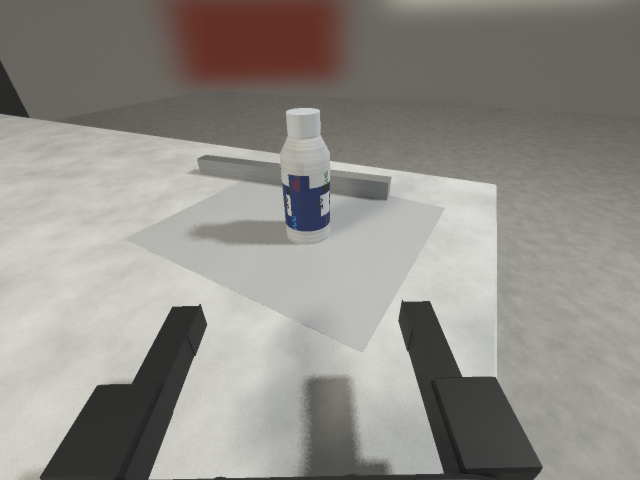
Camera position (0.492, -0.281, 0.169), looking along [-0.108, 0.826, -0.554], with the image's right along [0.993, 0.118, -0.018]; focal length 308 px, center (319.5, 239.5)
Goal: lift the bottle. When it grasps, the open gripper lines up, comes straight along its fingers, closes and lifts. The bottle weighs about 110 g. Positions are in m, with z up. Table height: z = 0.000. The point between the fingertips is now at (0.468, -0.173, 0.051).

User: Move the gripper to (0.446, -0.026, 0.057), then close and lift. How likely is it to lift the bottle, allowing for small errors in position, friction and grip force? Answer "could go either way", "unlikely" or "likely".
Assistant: could go either way
